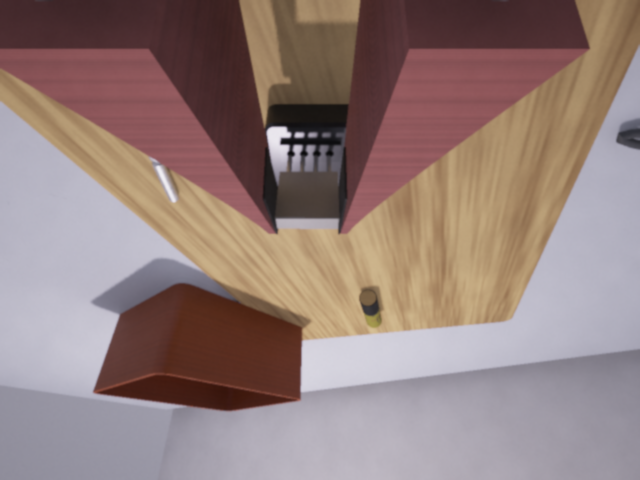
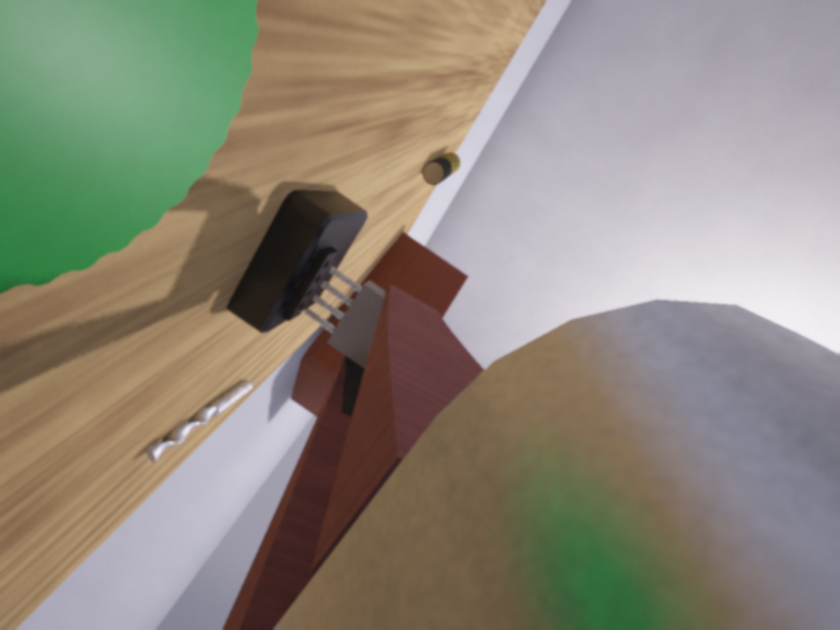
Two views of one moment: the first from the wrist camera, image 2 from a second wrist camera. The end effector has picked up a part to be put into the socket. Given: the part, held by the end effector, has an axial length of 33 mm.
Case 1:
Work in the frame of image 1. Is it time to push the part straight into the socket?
Yes. It's lined up and straight, so push it straight in.
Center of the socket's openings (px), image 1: (310, 153)
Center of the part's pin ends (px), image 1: (309, 157)
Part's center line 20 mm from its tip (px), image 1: (308, 195)
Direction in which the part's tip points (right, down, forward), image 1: [0.01, -0.81, 0.58]
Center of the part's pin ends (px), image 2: (318, 290)
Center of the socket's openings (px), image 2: (313, 286)
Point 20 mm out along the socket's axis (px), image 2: (369, 324)
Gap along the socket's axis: 1.8 mm
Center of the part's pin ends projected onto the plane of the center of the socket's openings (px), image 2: (313, 287)
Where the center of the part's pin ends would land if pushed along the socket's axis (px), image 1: (309, 154)
